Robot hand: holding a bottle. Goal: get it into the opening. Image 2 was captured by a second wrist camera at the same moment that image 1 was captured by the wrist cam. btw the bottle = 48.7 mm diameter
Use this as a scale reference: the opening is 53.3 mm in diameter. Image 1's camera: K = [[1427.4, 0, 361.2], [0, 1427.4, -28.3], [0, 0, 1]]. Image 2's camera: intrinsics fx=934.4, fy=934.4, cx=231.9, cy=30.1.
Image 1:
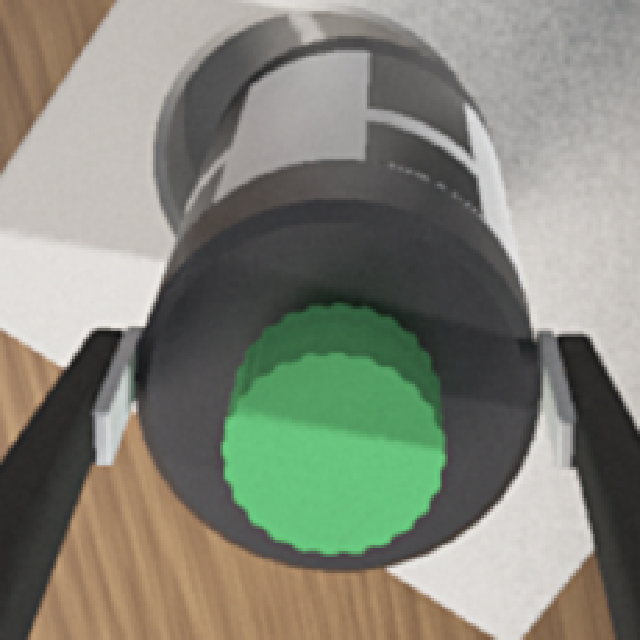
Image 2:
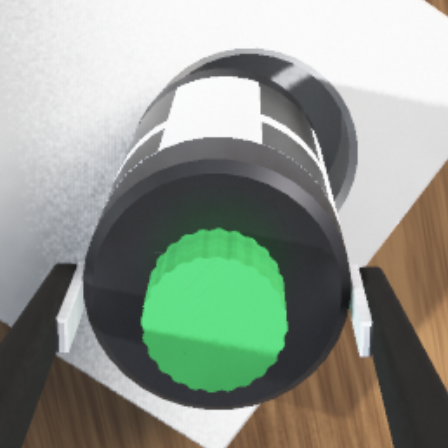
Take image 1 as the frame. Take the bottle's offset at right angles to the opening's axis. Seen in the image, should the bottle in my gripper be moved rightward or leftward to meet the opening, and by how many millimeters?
Leftward, 6.2 mm

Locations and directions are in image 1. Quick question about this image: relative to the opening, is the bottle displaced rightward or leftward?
It's displaced rightward.
